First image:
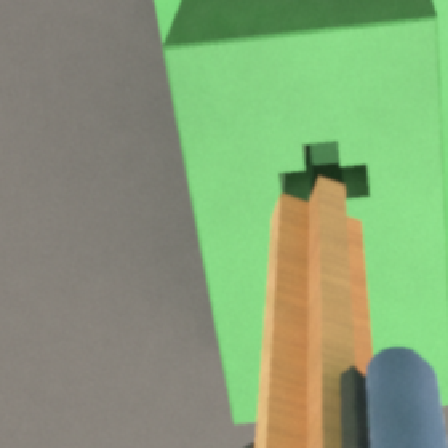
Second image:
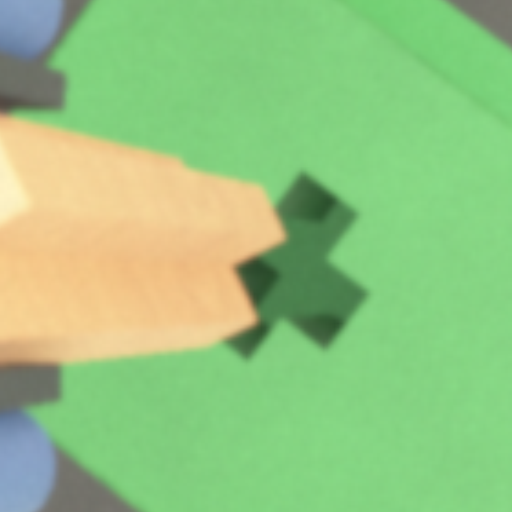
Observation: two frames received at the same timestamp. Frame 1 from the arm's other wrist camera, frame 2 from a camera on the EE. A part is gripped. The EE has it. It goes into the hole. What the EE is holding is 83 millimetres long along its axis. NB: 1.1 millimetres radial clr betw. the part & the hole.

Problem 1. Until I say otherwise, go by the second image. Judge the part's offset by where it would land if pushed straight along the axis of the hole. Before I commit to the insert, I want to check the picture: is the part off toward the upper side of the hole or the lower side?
It's off toward the upper side in the picture.

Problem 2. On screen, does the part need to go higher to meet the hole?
No

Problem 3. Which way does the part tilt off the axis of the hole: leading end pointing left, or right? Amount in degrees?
0°

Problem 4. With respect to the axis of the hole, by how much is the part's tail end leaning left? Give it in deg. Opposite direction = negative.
0

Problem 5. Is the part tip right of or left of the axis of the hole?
Left

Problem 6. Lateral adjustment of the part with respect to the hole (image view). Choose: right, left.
Right

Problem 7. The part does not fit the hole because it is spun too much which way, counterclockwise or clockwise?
clockwise

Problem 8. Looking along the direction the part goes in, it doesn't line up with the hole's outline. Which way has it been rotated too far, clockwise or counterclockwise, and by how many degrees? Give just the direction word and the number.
clockwise 27
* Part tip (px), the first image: (316, 217)
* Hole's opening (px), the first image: (324, 185)
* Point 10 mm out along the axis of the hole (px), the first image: (324, 206)
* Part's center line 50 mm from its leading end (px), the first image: (317, 371)
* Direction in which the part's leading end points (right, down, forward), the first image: [-0.01, -0.58, 0.82]
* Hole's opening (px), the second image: (274, 266)
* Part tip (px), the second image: (194, 252)
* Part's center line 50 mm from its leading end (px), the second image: (44, 242)
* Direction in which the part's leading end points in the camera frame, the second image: [0.26, -0.06, 0.96]
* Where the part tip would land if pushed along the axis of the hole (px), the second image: (241, 255)
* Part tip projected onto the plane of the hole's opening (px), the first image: (317, 170)
